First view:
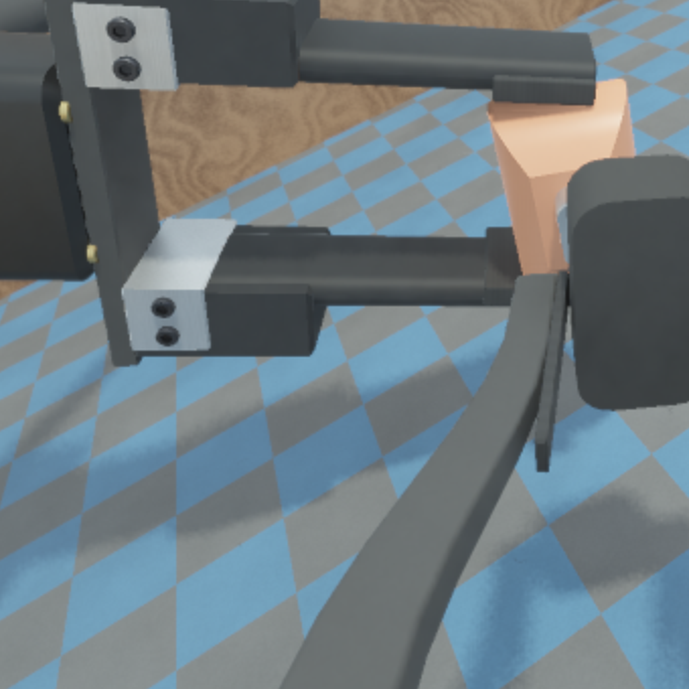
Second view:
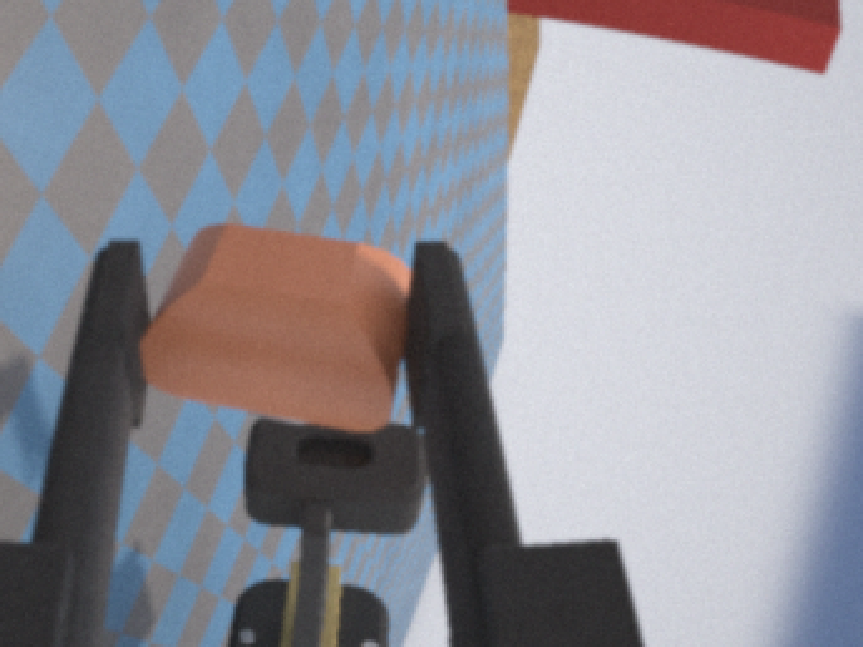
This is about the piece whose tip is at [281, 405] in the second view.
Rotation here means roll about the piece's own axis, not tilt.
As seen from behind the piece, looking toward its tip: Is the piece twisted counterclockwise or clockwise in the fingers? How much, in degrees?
Clockwise, 13°
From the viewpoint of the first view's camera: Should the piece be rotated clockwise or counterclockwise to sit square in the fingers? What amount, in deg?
Clockwise, 13°
